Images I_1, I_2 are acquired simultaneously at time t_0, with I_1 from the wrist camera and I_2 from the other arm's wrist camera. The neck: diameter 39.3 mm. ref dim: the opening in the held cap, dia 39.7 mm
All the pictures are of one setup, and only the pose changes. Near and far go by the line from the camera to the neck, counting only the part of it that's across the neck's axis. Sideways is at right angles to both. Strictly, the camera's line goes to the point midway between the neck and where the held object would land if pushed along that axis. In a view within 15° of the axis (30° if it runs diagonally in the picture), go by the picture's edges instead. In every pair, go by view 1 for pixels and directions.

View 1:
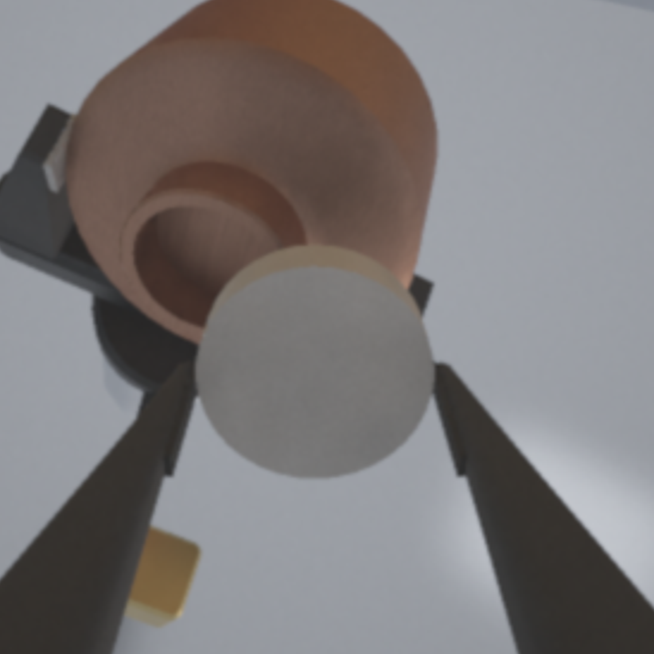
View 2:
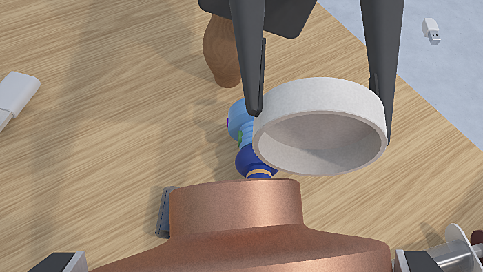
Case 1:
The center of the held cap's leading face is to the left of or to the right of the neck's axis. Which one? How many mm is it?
27.4 mm right

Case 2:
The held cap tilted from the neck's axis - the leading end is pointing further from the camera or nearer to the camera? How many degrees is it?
19° further
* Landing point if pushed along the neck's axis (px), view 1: (326, 314)

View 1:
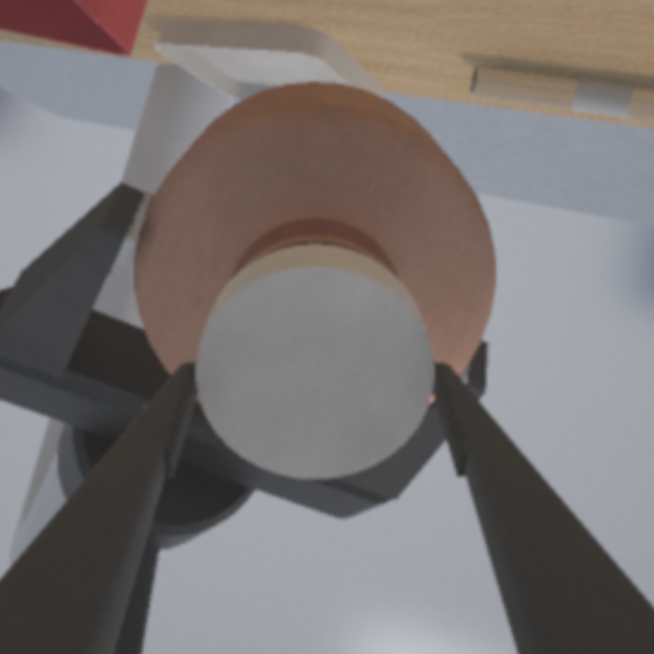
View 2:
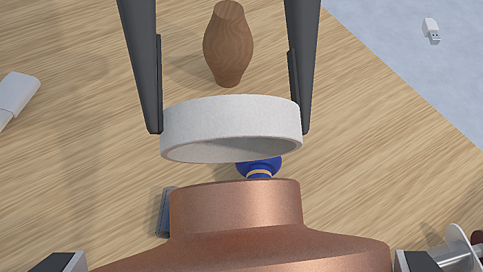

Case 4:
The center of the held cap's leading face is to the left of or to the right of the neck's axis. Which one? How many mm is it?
0.0 mm

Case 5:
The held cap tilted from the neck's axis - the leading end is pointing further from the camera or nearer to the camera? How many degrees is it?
0°
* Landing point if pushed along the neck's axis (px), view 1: (315, 324)

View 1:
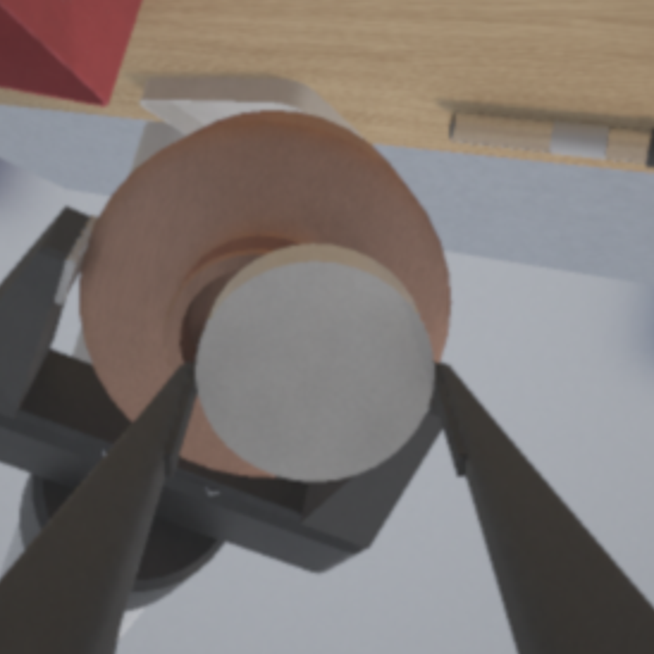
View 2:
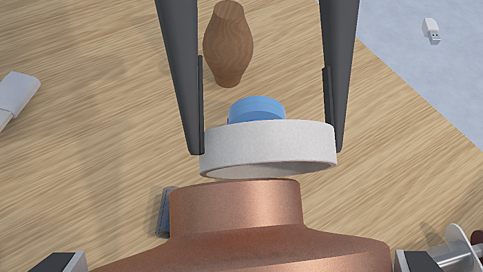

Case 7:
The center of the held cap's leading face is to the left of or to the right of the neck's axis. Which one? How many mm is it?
11.6 mm right

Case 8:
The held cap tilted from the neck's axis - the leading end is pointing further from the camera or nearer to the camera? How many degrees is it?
2° nearer
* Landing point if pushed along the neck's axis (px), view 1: (314, 340)

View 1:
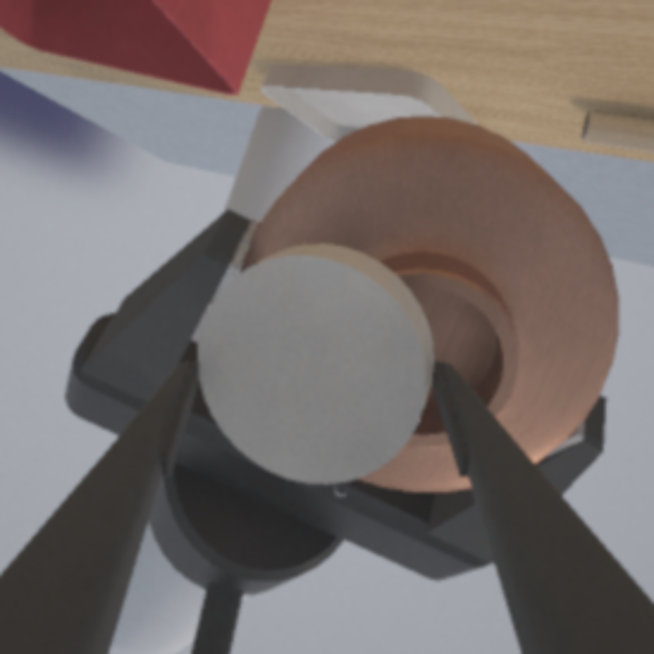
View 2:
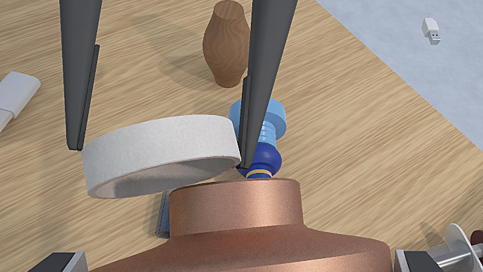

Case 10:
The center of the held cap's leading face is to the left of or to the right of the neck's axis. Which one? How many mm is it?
19.6 mm left

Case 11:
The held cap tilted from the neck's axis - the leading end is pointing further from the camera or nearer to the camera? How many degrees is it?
4° further
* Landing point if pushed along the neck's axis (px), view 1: (326, 344)

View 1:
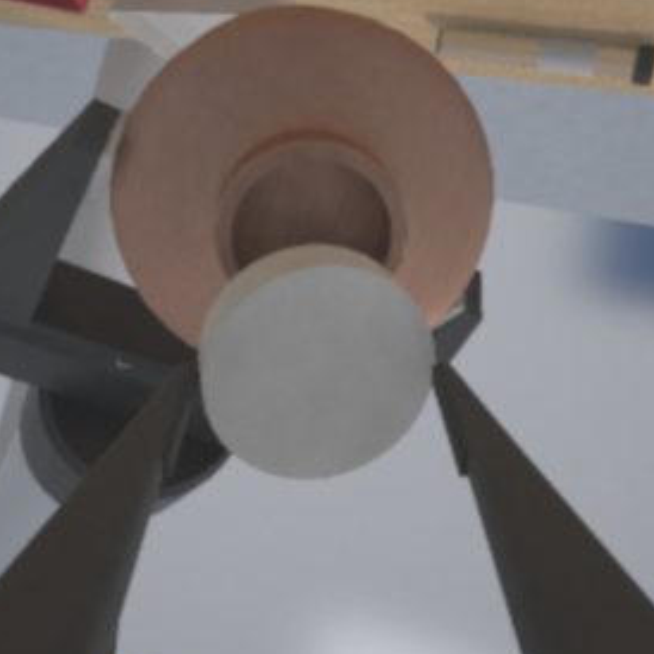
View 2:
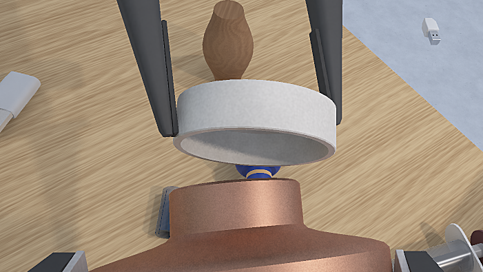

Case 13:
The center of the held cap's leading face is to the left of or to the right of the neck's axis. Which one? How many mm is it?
4.3 mm left
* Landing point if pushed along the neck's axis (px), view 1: (307, 332)
